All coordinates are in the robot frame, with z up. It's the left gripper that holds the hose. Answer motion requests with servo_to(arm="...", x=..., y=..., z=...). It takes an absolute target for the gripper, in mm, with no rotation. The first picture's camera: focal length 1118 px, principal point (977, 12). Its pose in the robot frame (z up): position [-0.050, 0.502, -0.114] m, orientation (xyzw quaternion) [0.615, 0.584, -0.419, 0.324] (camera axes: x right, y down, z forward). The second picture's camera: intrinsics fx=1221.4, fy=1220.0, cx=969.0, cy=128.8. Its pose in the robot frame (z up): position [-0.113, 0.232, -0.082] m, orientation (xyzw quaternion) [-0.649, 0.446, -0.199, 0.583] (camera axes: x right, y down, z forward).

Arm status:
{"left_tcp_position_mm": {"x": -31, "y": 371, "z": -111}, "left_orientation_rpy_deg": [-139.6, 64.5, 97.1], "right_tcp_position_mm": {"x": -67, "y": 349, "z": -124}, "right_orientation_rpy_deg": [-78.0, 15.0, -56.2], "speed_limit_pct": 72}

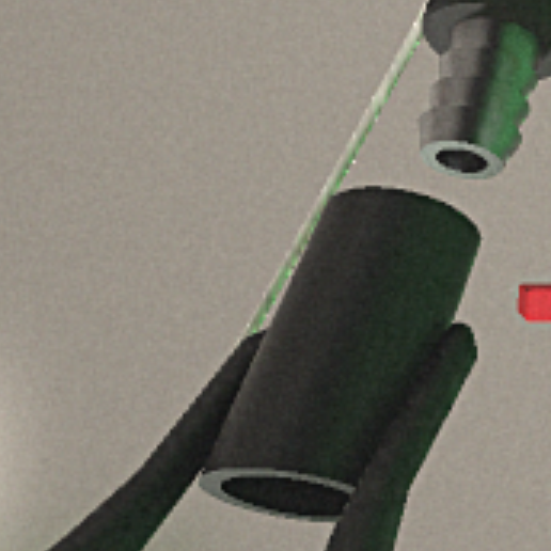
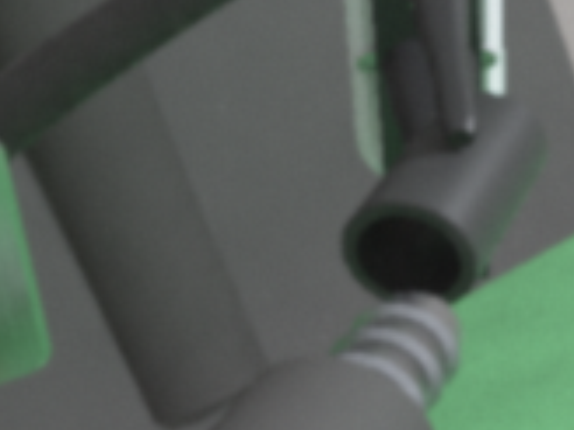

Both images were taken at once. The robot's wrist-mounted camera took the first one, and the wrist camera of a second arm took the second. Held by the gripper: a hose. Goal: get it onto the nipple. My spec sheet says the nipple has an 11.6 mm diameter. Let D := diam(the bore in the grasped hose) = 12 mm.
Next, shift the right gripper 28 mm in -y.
servo_to(arm="right", x=-67, y=321, z=-124)

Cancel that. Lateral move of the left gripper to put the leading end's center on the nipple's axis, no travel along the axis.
servo_to(arm="left", x=-28, y=366, z=-114)
